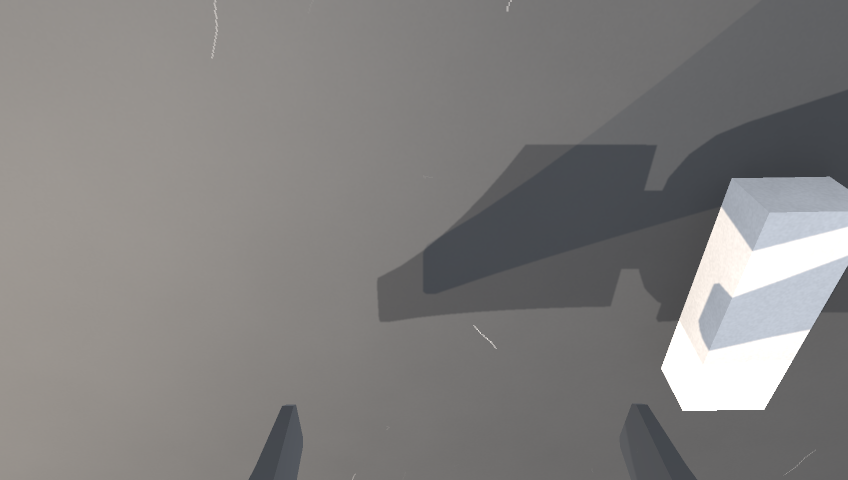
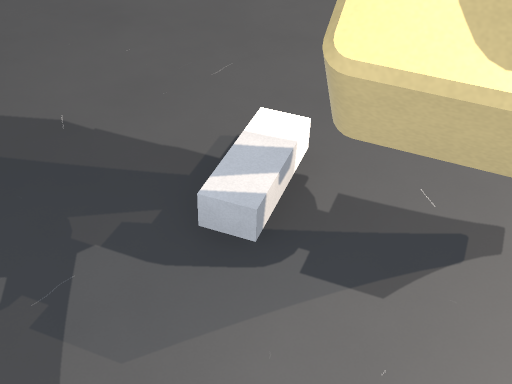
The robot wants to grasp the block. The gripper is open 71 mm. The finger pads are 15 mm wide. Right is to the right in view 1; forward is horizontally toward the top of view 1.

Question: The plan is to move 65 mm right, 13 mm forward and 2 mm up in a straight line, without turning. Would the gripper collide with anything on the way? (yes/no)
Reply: no
